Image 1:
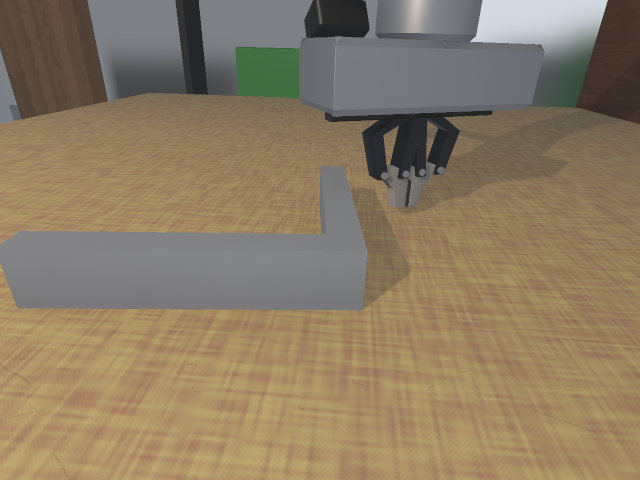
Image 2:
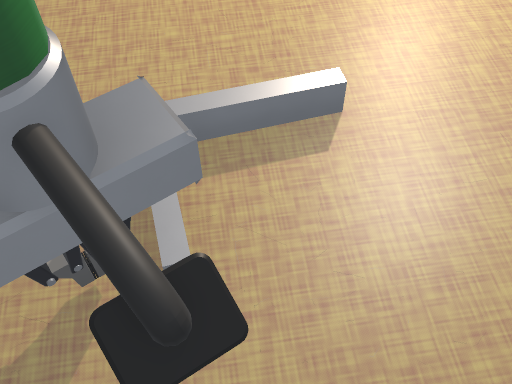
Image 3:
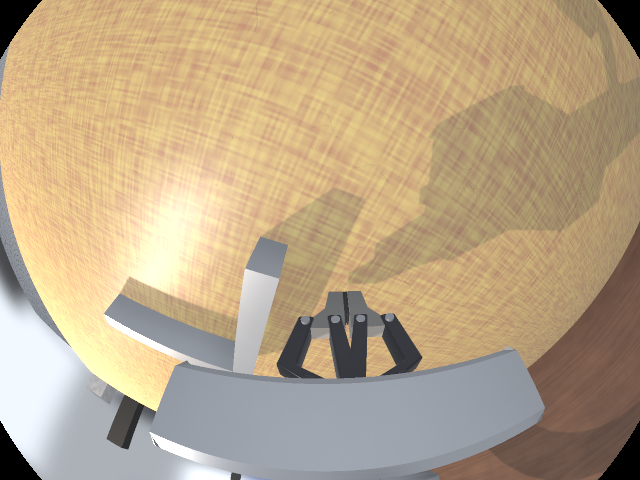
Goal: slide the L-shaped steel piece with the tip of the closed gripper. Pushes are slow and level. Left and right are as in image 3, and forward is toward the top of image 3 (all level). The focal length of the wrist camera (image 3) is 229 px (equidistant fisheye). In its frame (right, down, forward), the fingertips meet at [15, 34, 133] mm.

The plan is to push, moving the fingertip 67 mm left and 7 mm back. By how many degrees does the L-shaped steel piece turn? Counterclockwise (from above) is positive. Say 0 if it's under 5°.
19
